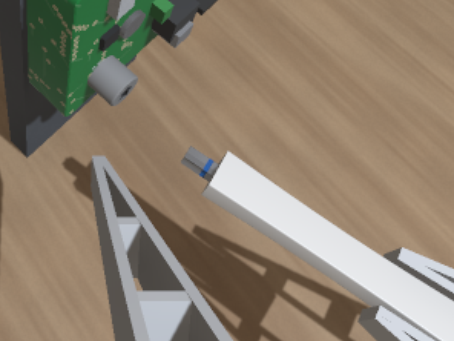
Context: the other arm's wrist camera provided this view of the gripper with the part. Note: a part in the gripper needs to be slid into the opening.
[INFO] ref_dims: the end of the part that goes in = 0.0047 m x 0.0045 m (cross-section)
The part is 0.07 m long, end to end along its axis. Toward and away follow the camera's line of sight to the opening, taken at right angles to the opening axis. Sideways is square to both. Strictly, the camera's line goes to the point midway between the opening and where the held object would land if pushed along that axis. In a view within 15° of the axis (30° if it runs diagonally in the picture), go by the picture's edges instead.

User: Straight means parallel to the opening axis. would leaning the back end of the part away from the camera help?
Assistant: no
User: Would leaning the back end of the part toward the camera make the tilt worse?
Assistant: No
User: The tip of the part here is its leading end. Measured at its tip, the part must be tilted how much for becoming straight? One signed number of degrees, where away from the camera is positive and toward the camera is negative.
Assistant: +5°
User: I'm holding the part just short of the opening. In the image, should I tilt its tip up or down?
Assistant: Up
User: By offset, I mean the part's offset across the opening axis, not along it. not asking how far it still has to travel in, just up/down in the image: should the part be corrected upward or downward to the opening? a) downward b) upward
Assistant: b
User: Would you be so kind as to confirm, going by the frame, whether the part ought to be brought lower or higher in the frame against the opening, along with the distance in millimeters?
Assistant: Higher, 1.1 mm
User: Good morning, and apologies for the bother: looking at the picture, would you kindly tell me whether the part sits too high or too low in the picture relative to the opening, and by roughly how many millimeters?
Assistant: Too low, by 1.1 mm
